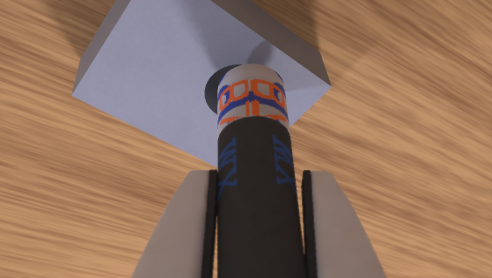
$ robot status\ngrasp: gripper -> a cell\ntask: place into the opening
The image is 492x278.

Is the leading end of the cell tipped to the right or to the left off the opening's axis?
right

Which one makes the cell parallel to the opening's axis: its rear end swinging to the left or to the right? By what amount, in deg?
right, 4 degrees

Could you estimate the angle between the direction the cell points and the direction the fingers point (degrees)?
4 degrees

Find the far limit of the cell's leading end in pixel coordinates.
(254, 114)

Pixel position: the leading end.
(251, 90)

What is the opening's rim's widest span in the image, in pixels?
66 px

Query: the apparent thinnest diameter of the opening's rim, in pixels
55 px

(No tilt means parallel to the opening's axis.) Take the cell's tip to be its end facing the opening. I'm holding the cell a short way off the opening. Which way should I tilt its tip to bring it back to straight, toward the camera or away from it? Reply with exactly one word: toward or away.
away

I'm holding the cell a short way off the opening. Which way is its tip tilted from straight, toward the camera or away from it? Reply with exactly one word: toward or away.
toward

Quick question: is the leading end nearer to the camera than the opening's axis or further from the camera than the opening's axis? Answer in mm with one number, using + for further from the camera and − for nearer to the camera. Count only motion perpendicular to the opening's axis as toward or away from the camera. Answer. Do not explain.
-5.0

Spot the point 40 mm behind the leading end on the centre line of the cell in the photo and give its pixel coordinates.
(260, 252)

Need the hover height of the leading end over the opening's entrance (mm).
6.4 mm

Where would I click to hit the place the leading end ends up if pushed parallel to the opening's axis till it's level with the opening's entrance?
(248, 72)

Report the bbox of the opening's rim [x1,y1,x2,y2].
[204, 64, 270, 119]

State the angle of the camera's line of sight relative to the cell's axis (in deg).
41 degrees

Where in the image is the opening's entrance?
(237, 93)

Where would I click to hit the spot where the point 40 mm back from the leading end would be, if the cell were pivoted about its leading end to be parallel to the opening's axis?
(274, 238)

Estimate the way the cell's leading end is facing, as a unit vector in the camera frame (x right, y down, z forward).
[-0.05, -0.82, 0.58]

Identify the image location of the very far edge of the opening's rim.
(241, 119)

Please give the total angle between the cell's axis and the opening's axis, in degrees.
6 degrees
